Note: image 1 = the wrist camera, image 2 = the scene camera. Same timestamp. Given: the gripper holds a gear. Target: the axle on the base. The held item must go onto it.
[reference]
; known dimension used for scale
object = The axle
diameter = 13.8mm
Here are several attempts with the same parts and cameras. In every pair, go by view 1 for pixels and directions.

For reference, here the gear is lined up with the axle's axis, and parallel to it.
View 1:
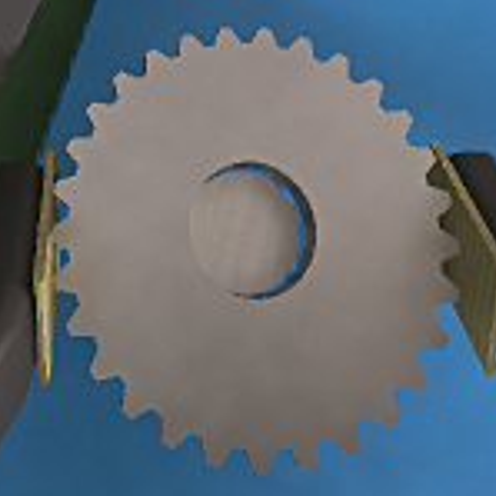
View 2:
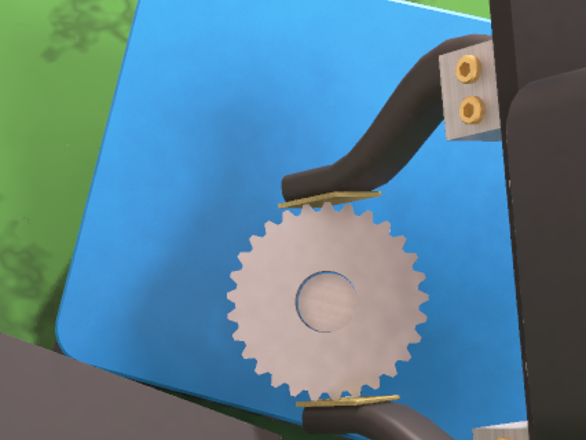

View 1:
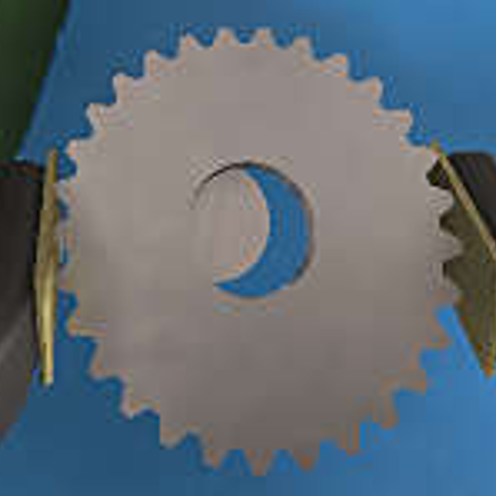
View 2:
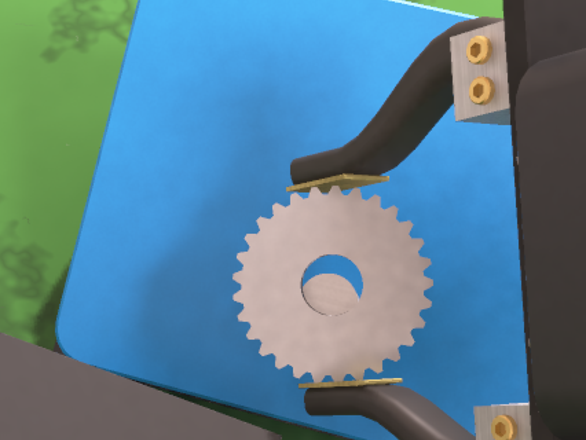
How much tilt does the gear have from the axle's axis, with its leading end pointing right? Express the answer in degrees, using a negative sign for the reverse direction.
2
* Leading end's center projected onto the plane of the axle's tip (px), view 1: [246, 230]
